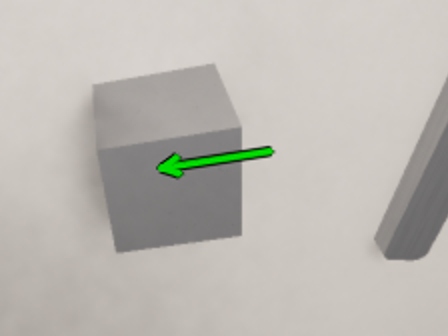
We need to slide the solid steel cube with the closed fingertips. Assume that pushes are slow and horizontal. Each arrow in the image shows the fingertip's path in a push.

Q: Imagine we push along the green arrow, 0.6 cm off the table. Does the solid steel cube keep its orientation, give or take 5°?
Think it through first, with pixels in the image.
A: The push goes from (269, 151) to (162, 168).
In the image, it goes mostly left.
The center of mass is at (165, 158). Projected to the push's height, it's at (159, 133).
The push's line passes below the center of mass.
Pushing left, below the center of mass, turns it clockwise.
Answer: No.
